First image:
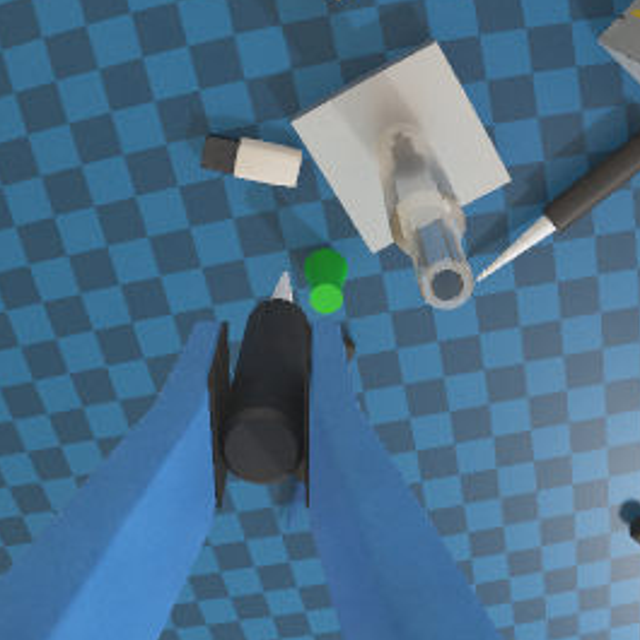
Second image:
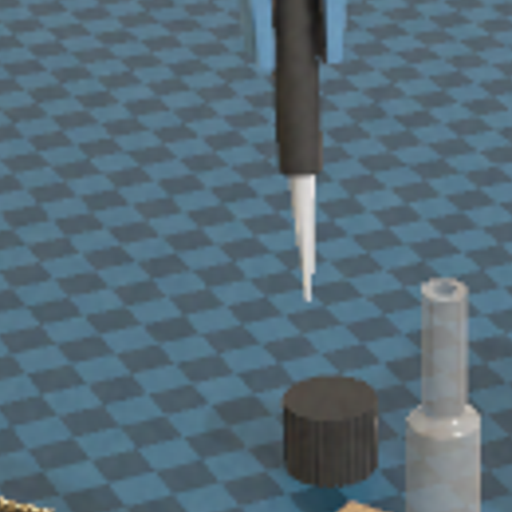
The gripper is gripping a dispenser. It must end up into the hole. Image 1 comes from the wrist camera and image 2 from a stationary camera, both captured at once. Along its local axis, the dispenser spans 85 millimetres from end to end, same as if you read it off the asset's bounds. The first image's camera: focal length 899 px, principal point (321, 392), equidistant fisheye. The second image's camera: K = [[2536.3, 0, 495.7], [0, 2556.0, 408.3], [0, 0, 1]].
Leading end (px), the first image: (285, 274)
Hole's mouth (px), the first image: (446, 285)
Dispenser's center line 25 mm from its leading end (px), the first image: (280, 309)
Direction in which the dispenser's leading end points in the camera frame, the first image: [0.00, -0.40, 0.92]
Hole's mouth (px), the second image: (443, 288)
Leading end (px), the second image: (308, 300)
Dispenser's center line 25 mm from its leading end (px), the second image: (303, 209)
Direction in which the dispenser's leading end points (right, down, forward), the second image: [0.03, 0.92, 0.39]
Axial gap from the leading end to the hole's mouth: 0.2 mm
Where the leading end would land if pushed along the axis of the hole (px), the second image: (308, 300)
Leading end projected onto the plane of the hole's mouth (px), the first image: (285, 274)
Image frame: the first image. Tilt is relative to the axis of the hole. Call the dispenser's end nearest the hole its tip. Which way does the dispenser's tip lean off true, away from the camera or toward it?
Away
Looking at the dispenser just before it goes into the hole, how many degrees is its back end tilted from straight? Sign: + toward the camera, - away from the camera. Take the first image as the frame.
+7°
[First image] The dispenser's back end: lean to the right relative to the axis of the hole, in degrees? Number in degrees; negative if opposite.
1
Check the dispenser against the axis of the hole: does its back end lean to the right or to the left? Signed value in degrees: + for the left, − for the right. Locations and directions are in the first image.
-1
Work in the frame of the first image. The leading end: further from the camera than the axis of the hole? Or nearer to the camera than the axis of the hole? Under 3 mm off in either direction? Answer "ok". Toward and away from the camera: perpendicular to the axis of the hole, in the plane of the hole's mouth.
Nearer
